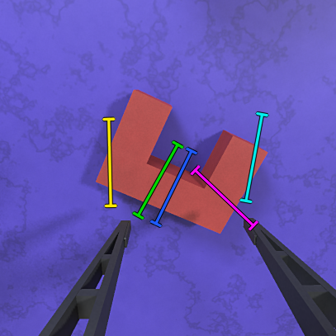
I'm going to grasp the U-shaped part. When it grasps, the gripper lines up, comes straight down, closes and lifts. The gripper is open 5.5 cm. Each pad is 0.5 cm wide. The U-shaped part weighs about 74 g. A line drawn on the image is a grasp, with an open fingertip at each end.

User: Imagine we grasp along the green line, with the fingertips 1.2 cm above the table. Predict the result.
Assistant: It's held firmly, and lifts cleanly.
